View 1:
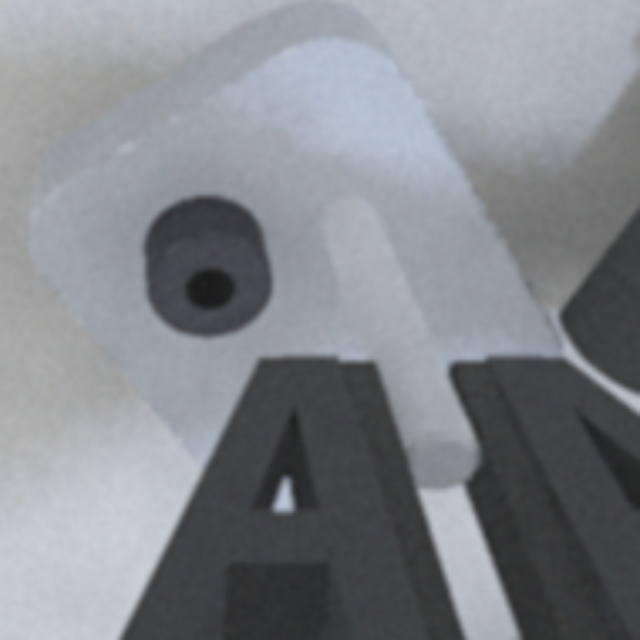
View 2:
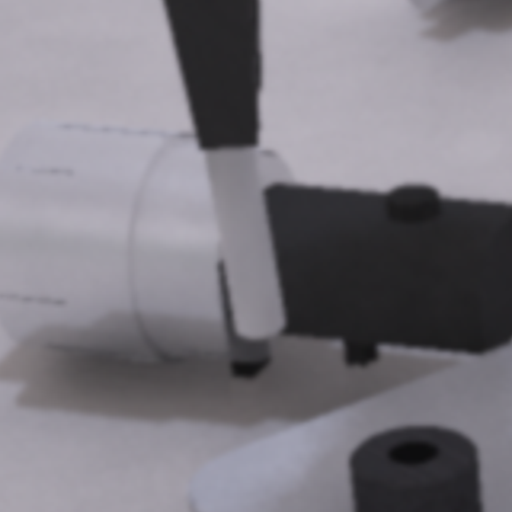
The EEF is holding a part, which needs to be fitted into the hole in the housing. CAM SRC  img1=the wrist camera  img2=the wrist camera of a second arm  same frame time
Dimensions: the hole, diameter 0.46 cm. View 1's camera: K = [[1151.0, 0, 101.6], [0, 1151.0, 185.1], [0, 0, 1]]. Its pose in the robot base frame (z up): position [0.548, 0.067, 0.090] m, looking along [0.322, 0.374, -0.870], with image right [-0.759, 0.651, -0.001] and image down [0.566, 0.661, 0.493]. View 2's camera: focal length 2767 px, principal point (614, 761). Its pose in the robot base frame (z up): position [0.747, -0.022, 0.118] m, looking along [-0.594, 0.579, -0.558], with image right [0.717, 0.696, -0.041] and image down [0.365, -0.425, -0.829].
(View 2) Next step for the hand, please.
Swing the part's tail end 3° right, pivoting on its leading end. Move the part 12.2 mm right and 10.0 mm to the near side. Then guide it straight in.
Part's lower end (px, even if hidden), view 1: (347, 218)
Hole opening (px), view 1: (210, 289)
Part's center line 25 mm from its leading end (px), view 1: (425, 420)
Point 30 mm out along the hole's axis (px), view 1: (245, 543)
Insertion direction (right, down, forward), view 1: [0.00, -0.49, 0.87]
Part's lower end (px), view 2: (261, 330)
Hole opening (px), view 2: (413, 452)
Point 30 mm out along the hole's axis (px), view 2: (383, 128)
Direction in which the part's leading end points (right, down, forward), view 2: [0.09, 0.82, 0.56]
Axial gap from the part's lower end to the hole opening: 8.5 mm
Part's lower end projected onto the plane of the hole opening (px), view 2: (271, 415)
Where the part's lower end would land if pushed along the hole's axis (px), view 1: (328, 166)
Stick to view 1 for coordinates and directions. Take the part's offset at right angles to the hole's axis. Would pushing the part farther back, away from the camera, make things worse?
No
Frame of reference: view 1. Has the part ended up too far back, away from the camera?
No
